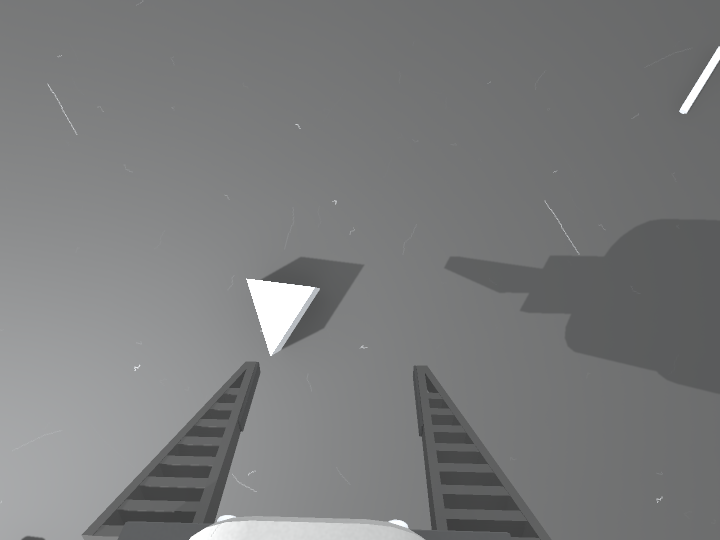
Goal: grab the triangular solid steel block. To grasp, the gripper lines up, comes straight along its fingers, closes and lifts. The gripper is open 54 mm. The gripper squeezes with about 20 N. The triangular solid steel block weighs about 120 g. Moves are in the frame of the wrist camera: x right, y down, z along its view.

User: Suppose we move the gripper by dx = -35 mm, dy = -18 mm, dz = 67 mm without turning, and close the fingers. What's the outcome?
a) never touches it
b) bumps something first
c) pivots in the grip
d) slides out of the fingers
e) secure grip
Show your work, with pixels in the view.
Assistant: Open fingertips: [221, 302] and [328, 304]
Their height above the table: 20 mm
Way in: clear.
The fingers overlap it by 8 mm from their tips.
Width at the pads: 25 mm
Once gripped, the pads press on it about 25° from head-on.
Weight: about 120 g
Center of mass: [282, 306]
The pads can hold that.
Answer: e

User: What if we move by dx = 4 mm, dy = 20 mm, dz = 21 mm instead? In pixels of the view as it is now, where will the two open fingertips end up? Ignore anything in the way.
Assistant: [280, 405] and [416, 409]

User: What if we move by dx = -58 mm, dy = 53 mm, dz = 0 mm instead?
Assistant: [94, 517] and [246, 522]
